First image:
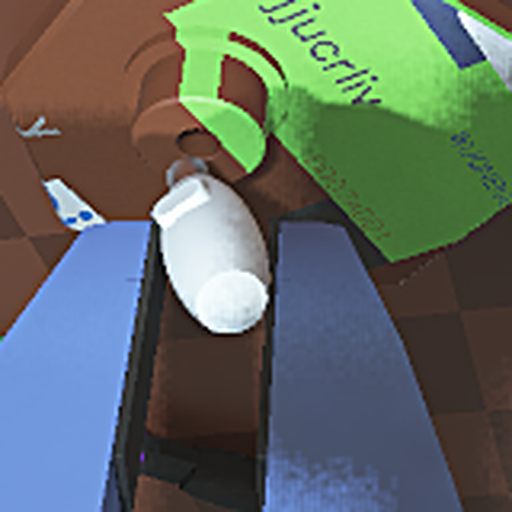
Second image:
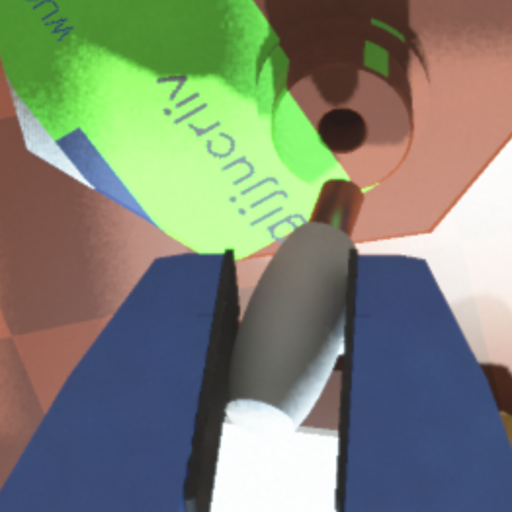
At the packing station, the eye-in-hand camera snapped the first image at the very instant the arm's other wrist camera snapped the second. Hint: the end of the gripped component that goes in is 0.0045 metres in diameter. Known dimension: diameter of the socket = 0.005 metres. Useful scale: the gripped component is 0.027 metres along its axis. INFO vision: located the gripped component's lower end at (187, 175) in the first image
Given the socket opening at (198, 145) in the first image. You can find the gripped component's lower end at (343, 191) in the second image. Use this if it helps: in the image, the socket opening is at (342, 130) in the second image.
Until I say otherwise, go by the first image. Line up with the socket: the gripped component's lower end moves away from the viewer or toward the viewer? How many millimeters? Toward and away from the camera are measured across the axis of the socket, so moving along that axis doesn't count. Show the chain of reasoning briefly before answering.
The first image: leading end at (187, 175), socket at (198, 145)
The second image: leading end at (343, 191), socket at (342, 130)
Let g be the gap along the axis, d the offset away from the first image's camera, and s the offset to the right in the first image
s ≈ -0.7 mm
In the first image it looks 3.4 mm out along the axis: 0.75 g + 0.66 d = 3.4
In the second image it looks 6.2 mm out along the axis: 0.42 g - 0.9 d - 0.1 s = 6.2
Solving: g = 7.5 mm, d = -3.3 mm
Answer: 3.3 mm away
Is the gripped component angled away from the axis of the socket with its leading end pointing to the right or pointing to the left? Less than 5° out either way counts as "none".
left
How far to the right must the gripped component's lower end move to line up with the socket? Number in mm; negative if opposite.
0.7
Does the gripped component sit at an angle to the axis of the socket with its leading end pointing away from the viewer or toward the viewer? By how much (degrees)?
26° away
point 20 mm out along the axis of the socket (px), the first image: (178, 291)
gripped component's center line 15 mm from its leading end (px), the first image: (210, 241)
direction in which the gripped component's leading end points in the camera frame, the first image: [-0.23, -0.39, 0.89]
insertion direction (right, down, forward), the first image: [0.04, -0.74, 0.68]
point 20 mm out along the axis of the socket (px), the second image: (338, 222)
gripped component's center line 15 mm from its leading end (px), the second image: (298, 312)
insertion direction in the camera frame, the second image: [-0.02, -0.44, 0.90]
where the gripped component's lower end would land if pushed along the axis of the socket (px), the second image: (344, 159)
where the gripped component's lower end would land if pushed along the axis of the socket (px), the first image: (194, 124)
